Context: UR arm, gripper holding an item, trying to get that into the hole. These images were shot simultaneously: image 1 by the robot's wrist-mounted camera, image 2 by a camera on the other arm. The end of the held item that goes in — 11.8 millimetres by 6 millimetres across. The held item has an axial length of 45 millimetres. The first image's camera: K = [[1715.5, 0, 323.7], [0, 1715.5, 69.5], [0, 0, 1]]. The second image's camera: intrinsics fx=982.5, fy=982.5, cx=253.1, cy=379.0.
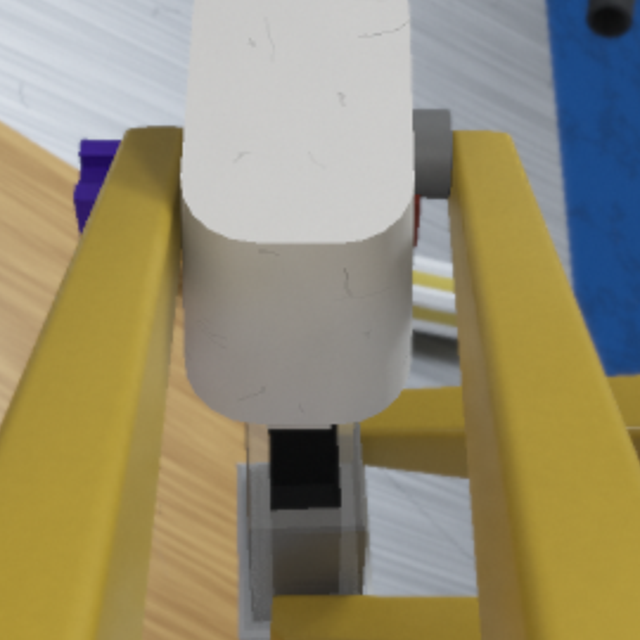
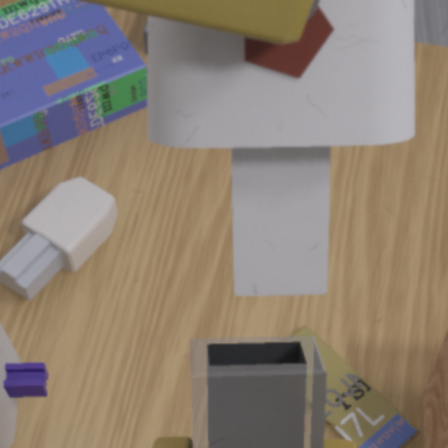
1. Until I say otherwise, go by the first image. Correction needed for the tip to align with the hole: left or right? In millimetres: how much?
0.4 mm right
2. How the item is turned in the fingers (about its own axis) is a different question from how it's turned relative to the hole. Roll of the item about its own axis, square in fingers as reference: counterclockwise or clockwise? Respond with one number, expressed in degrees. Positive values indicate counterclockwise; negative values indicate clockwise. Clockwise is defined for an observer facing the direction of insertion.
0.0
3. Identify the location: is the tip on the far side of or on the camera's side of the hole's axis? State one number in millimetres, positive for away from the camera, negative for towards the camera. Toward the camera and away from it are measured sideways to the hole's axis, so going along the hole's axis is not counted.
3.0
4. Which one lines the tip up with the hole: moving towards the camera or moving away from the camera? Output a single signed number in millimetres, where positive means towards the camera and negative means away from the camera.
3.0
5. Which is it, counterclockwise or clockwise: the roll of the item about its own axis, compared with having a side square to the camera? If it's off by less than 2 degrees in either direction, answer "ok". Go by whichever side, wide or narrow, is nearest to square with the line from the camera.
ok
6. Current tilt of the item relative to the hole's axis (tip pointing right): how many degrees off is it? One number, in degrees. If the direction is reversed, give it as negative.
-0.1
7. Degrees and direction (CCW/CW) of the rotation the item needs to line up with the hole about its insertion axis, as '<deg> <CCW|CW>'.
3.1 CCW
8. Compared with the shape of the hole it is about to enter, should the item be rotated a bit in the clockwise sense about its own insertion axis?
No
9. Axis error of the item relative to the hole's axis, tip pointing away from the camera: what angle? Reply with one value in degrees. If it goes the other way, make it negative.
1.2
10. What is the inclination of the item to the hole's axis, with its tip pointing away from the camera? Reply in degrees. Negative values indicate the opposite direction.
1.2
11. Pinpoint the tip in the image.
(299, 376)
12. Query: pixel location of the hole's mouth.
(303, 449)
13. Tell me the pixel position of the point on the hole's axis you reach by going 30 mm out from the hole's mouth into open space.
(303, 286)
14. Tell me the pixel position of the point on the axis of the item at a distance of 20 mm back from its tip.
(299, 265)
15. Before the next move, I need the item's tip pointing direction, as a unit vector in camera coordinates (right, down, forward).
[-0.01, 0.63, 0.78]
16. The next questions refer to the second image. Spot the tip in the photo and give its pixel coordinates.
(279, 287)
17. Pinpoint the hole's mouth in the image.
(255, 353)
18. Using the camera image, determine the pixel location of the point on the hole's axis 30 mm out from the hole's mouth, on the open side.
(258, 127)
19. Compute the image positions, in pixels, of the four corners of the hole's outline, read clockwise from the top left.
(206, 343), (300, 341), (307, 363), (209, 366)
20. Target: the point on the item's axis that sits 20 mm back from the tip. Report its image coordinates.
(279, 132)
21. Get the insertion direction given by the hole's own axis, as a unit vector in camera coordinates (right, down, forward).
[-0.01, 0.90, 0.45]
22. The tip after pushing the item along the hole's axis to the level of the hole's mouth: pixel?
(278, 352)
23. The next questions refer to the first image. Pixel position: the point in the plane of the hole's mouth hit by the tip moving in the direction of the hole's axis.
(300, 423)
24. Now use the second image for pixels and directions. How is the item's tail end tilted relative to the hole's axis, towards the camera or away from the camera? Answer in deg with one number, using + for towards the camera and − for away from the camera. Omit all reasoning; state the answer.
0.2
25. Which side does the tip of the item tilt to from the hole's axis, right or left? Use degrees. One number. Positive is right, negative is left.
1.2
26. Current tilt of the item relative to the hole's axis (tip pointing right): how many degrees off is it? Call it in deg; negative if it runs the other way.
1.2
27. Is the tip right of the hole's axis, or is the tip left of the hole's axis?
right
